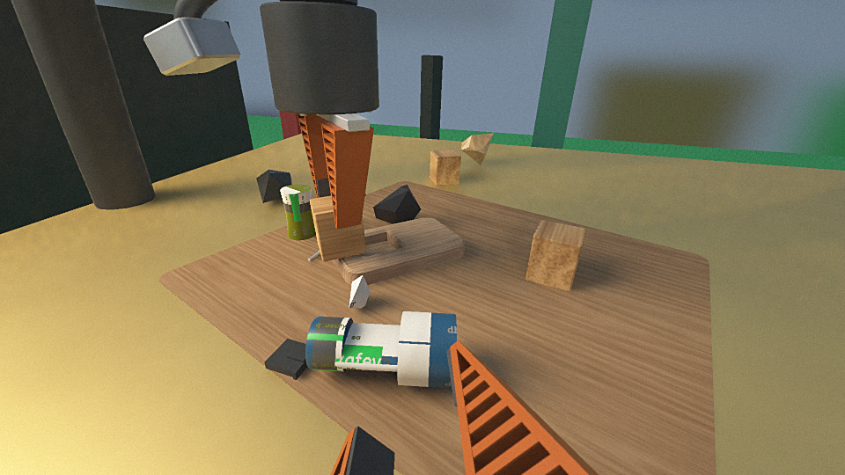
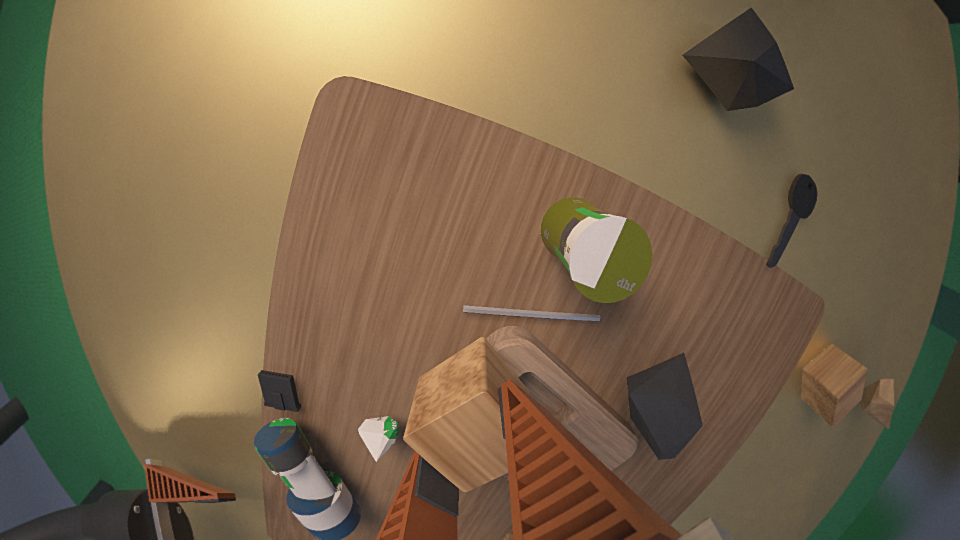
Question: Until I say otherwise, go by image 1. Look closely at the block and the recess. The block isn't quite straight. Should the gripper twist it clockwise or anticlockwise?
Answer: anticlockwise
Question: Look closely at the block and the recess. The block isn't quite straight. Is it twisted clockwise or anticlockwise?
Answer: clockwise
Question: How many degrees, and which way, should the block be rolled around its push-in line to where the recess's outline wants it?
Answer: 8.5° counterclockwise.
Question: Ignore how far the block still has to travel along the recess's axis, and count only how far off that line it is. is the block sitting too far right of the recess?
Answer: no
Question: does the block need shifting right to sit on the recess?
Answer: yes
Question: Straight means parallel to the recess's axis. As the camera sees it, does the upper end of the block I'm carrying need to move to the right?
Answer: Yes
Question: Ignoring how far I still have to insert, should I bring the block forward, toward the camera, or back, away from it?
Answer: I should bring it back.
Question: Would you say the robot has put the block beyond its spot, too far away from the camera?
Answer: No
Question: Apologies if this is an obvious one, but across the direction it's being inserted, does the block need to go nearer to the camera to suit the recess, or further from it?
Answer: further
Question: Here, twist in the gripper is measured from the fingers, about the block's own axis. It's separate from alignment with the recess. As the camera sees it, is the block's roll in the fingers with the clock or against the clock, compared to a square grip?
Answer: with the clock
